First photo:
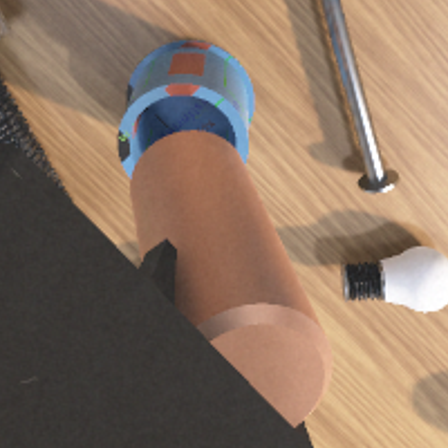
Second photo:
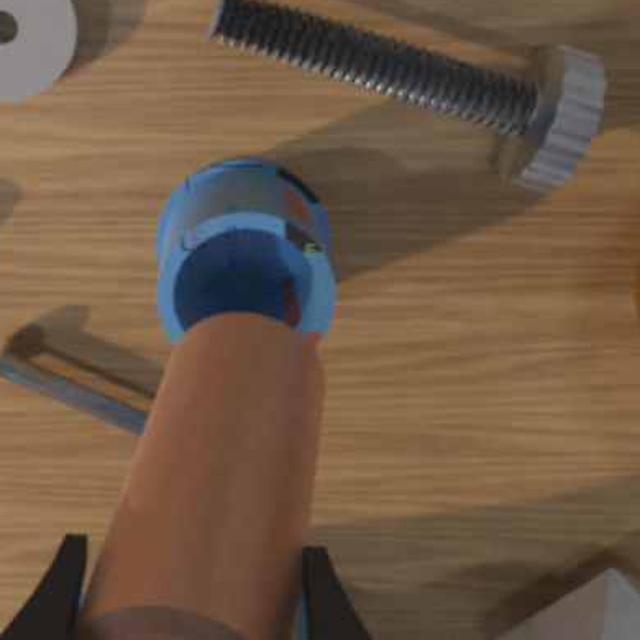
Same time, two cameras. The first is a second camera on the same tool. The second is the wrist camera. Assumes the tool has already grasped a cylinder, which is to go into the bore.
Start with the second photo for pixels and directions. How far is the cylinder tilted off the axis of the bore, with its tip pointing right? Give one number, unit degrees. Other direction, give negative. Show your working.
Tip at (248, 373)
50 mm back along its center line: (194, 598)
If it were straight, that would be at (257, 557)
The difference has a component of 65.3 px left
At about 7.87 px/mm, that's 65.3 / 7.87 = 8.3 mm
Its back end leans asin(8.3 / 50) = 10° that way, so its tip points right
Final answer: 10
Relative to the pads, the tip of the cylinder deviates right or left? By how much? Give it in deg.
9 deg right
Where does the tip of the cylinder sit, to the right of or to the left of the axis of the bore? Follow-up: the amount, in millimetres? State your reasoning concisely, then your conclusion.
Tip at (248, 373), bore at (245, 297)
Gap along the axis ≈ 24.3 mm
Pushed straight in, it lands at (245, 315)
Its miss has a component of 1.4 px left
Scale that way ≈ 5.18 px/mm
Offset = 1.4 / 5.18 = 0.3 mm
Final answer: 0.3 mm left
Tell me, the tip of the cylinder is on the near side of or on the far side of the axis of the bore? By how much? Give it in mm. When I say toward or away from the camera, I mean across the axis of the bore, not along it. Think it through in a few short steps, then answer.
The second photo: tip at (248, 373), bore at (245, 297)
The first photo: tip at (187, 179), bore at (182, 145)
Let g be the gap along the axis, d the offset away from the second photo's camera, and s the offset to the right in the second photo
s ≈ -0.3 mm
In the second photo it looks 13.0 mm out along the axis: 0.39 g + 0.92 d = 13.0
In the first photo it looks 7.6 mm out along the axis: 0.42 g - 0.74 d - 0.52 s = 7.6
Solving: g = 24.4 mm, d = 3.8 mm
Final answer: 3.8 mm to the far side
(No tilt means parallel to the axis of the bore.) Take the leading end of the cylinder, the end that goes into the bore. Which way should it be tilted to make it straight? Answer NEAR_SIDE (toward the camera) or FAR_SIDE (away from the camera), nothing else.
FAR_SIDE
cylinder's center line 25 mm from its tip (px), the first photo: (206, 239)
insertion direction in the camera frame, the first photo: [0.03, -0.30, 0.95]
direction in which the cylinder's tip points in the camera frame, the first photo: [-0.19, -0.31, 0.93]
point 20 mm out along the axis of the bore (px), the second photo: (248, 342)
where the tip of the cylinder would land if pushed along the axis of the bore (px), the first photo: (193, 136)
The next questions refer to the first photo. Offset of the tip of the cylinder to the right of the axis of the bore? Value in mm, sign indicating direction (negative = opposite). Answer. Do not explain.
2.4
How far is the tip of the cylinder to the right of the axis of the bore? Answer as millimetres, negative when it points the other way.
2.4
